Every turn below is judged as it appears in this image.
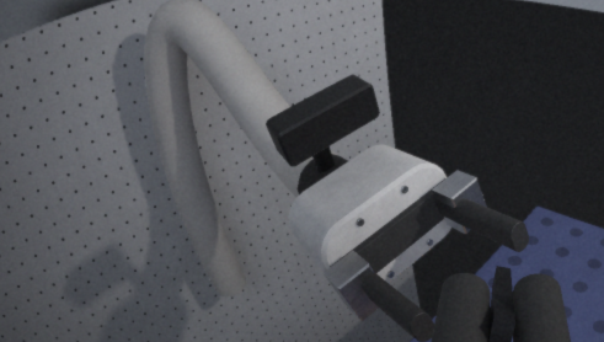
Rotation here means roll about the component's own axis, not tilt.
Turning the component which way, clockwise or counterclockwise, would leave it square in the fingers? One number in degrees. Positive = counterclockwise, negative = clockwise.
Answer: 11
